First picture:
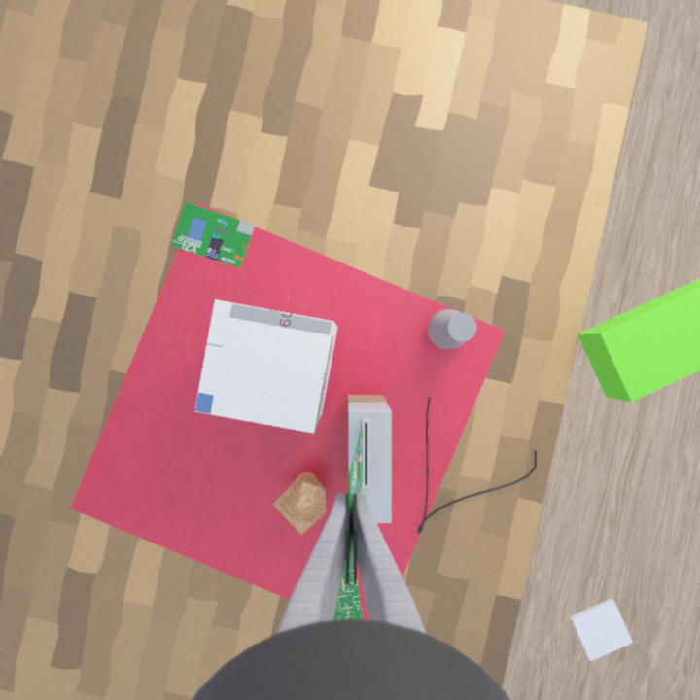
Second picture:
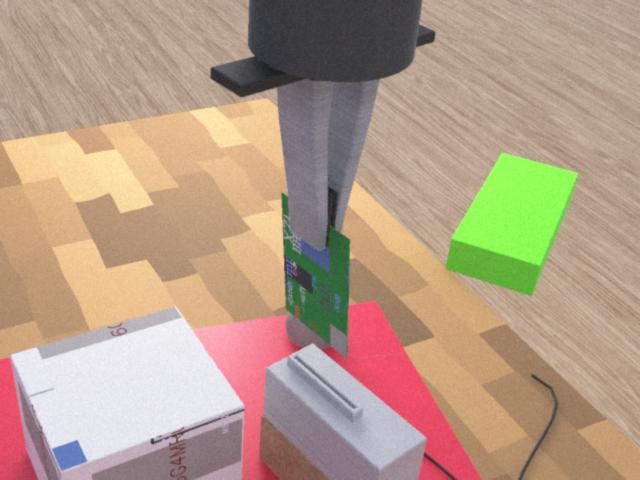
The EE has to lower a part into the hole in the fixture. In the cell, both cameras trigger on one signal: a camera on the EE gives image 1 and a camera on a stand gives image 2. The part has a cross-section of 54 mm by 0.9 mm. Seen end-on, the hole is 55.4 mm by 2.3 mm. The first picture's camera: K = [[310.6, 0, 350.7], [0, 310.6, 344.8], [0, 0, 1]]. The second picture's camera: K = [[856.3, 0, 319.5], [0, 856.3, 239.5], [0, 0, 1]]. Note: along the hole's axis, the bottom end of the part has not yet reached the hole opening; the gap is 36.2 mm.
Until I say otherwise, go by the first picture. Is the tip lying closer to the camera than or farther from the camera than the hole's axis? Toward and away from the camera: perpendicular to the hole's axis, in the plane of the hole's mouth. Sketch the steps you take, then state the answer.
The first picture: tip at (362, 462), hole at (366, 454)
The second picture: tip at (315, 333), hole at (324, 381)
Let g be the gap along the axis, d the offset away from the first picture's camera, and s the offset to the right in the first picture
s ≈ -4.1 mm
In the first picture it looks 5.5 mm out along the axis: 0.33 g + 0.94 d + 0.02 s = 5.5
In the second picture it looks 26.8 mm out along the axis: 0.72 g - 0.42 d + 0.55 s = 26.8
Solving: g = 36.4 mm, d = -6.8 mm
Answer: Closer

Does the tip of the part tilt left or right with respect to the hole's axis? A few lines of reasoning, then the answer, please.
Tip at (362, 462)
50 mm back along its center line: (356, 493)
If it were straight, that would be at (364, 494)
The difference has a component of 8.7 px left
At about 1.66 px/mm, that's 8.7 / 1.66 = 5.2 mm
Its rear end leans asin(5.2 / 50) = 6° that way, so its tip points right
Answer: Right

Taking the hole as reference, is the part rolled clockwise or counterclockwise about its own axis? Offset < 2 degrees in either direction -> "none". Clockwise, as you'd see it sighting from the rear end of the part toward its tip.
none

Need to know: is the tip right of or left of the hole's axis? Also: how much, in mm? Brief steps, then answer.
Tip at (362, 462), hole at (366, 454)
Gap along the axis ≈ 36.2 mm
Pushed straight in, it lands at (360, 447)
Its miss has a component of 4.6 px left
Scale that way ≈ 1.14 px/mm
Offset = 4.6 / 1.14 = 4.0 mm
Answer: Left, 4.0 mm

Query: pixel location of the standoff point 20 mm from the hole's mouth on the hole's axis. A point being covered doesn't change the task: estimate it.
(367, 463)

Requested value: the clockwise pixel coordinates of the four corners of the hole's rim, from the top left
(364, 423), (367, 423), (367, 485), (364, 485)

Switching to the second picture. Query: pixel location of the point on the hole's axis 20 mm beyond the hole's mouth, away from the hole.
(327, 356)

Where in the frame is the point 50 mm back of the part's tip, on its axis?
(315, 267)

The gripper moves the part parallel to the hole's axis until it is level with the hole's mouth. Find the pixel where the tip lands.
(311, 378)
